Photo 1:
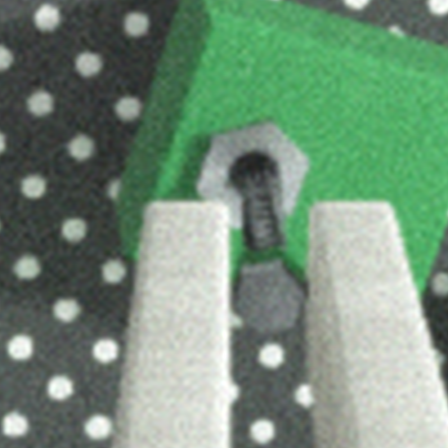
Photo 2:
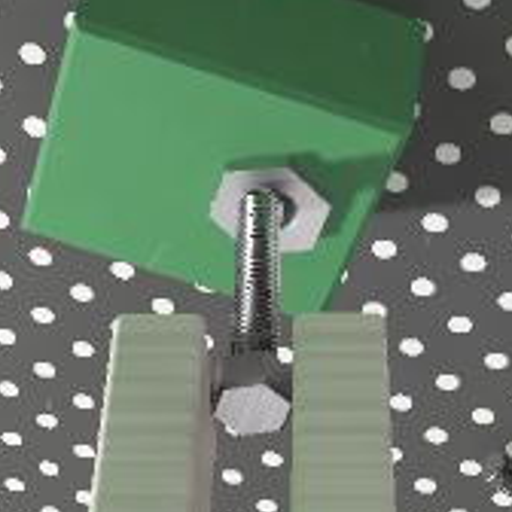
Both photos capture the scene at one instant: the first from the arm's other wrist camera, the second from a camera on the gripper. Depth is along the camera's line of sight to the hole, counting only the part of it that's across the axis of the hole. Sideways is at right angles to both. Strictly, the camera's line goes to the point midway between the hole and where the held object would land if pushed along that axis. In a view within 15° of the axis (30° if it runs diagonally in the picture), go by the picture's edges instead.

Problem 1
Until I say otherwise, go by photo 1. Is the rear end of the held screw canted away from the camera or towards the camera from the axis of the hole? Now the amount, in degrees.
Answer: Towards, 3°
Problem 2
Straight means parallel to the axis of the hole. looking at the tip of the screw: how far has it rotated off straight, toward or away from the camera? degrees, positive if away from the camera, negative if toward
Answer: +3°
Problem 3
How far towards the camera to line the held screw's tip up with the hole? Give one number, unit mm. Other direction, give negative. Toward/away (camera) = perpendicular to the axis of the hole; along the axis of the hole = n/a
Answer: 1.9
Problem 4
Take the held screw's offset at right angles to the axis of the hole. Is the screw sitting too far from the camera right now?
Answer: Yes
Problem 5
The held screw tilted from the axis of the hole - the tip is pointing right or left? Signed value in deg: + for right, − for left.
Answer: 7
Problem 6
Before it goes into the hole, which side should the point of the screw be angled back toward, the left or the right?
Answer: It should be angled back toward the left.
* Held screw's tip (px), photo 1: (261, 189)
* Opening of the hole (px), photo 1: (253, 175)
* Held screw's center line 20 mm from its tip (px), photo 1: (265, 256)
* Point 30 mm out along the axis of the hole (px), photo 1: (297, 278)
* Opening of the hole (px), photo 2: (269, 211)
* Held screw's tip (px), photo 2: (259, 202)
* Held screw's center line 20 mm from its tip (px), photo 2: (255, 329)
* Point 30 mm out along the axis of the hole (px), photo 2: (222, 410)
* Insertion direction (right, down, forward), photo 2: [0.17, -0.63, 0.76]
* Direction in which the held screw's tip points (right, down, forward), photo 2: [0.04, -0.64, 0.77]
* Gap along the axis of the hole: 0.5 mm
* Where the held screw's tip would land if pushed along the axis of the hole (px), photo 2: (260, 199)
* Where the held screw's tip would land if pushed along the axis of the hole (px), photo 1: (260, 188)
